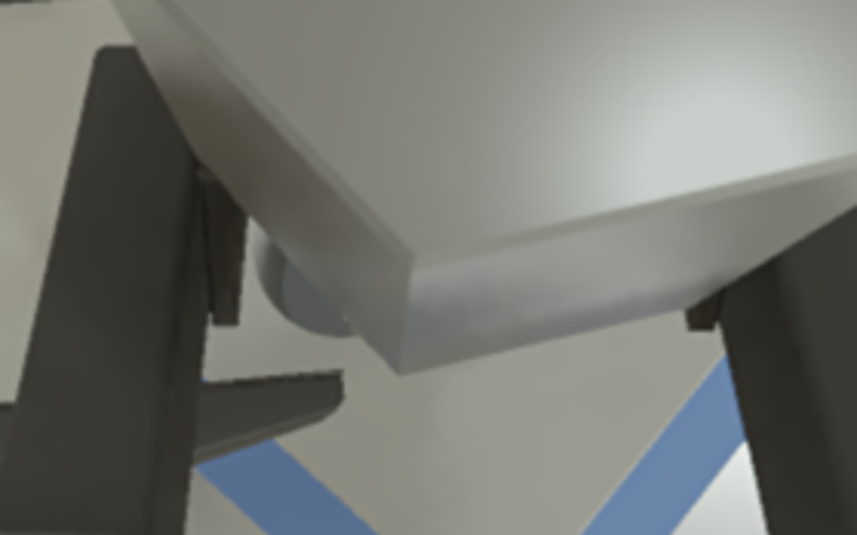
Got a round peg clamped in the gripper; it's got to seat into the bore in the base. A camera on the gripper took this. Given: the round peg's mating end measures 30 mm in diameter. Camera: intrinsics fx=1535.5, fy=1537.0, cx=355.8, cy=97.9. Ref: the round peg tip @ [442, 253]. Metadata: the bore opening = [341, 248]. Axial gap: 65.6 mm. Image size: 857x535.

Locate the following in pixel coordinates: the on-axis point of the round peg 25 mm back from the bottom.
[450, 219]

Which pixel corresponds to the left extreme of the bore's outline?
[253, 249]

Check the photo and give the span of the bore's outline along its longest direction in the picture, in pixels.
177

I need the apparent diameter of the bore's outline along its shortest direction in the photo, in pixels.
173

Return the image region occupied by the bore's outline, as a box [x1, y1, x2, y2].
[253, 162, 429, 337]

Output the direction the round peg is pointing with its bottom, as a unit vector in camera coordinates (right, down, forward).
[0.02, 0.25, 0.97]

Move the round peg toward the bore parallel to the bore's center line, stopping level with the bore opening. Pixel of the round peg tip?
[447, 316]

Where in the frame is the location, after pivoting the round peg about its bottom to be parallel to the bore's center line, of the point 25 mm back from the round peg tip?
[439, 217]

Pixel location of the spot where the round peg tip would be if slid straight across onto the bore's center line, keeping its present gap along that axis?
[303, 166]

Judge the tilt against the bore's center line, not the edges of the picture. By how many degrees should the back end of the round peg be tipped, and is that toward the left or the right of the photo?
3°, toward the left.

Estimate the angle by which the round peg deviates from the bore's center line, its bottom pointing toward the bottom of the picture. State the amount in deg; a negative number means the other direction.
-1

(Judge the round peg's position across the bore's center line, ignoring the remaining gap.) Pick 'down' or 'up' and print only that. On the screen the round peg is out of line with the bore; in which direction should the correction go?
up
